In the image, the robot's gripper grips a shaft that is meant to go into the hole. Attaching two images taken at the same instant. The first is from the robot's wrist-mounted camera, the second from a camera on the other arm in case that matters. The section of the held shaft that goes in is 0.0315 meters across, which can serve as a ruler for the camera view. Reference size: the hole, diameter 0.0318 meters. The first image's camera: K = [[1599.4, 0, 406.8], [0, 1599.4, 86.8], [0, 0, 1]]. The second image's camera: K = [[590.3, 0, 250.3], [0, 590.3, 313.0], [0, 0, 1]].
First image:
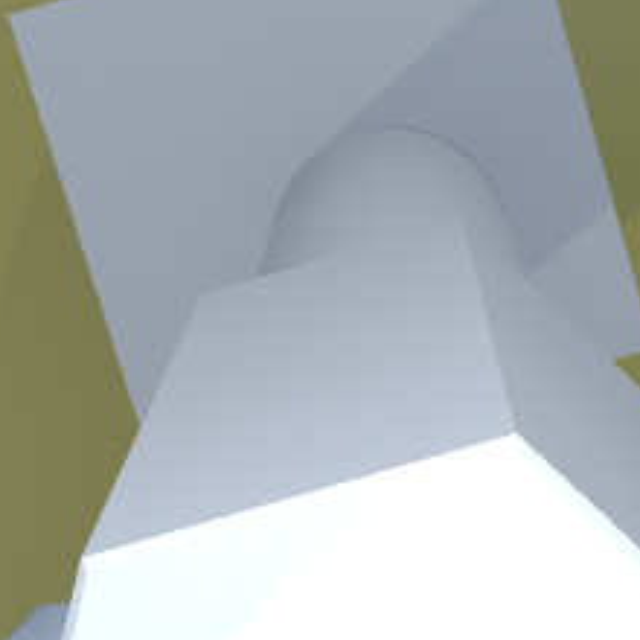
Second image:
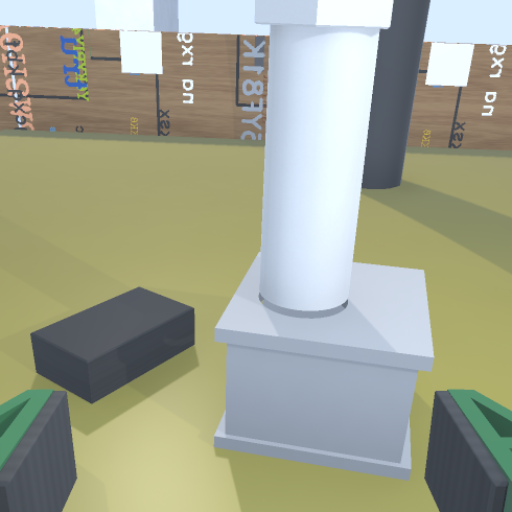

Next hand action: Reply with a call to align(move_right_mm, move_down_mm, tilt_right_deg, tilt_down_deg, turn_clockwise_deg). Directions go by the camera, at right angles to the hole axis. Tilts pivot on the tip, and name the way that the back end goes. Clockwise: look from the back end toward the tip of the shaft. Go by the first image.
align(0.0, 0.0, 0, 0, 0)

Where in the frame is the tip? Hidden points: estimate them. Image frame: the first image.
[390, 246]

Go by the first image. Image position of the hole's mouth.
[390, 242]

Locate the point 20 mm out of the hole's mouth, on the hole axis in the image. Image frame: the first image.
[391, 276]

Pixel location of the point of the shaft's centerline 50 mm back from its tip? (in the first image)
[393, 352]

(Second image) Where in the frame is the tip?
[303, 290]

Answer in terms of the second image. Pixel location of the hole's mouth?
[303, 297]

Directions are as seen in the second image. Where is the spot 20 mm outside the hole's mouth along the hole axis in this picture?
[307, 244]

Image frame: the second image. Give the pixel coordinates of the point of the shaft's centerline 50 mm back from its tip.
[315, 146]

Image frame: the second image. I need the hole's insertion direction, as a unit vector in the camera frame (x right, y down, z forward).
[-0.03, 0.89, 0.45]

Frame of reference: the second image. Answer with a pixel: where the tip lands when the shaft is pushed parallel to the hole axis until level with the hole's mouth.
[303, 297]

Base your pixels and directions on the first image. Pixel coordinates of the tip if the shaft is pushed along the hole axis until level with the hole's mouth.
[390, 242]
